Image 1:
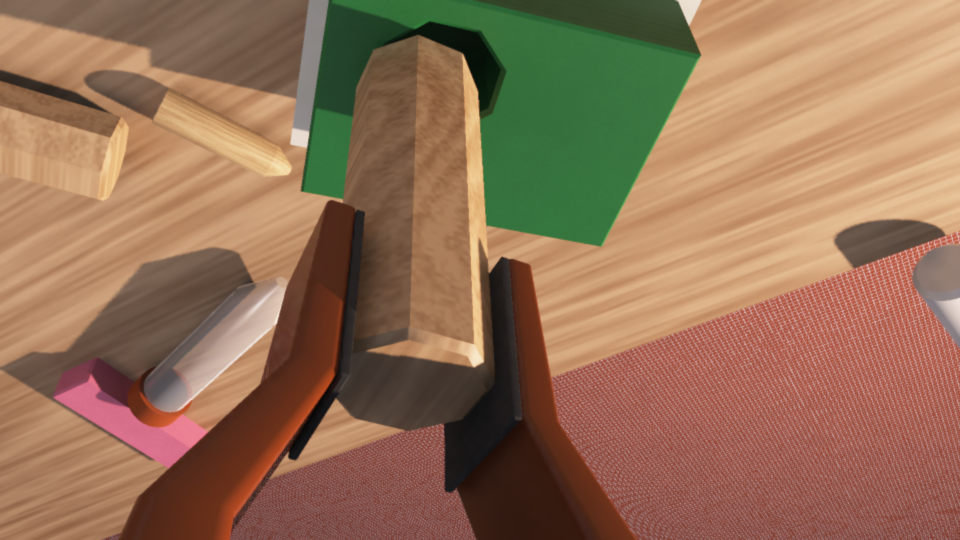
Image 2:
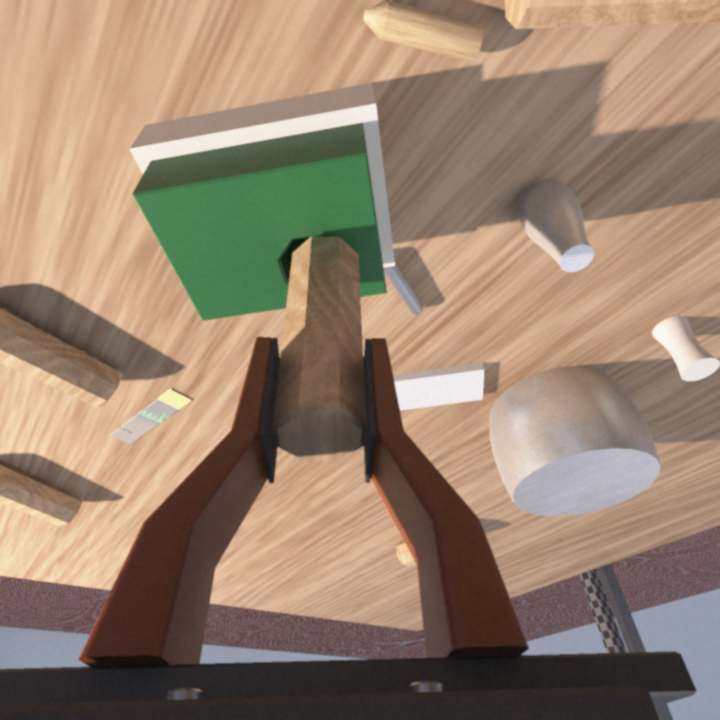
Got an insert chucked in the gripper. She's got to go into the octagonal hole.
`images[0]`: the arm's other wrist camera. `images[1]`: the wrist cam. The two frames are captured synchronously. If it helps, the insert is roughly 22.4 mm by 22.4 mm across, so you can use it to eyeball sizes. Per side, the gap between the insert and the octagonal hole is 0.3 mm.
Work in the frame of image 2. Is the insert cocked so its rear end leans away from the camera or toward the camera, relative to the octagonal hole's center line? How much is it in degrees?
Toward, 1°
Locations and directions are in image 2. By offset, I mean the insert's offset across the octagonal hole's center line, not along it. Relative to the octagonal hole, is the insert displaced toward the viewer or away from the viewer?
Toward the viewer
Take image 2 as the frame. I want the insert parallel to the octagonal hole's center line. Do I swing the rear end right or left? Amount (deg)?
Right, 1°
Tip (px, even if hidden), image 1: (417, 85)
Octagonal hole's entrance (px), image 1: (440, 79)
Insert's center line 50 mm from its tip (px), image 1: (412, 264)
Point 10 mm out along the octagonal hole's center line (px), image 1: (439, 107)
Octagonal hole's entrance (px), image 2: (315, 266)
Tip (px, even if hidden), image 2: (325, 262)
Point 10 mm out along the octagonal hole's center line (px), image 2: (314, 283)
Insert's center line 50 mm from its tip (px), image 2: (322, 367)
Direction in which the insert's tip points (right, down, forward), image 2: [-0.03, -0.73, 0.69]
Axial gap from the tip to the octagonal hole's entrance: 1.3 mm
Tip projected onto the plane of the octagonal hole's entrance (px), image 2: (325, 260)
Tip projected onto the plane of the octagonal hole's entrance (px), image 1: (417, 82)
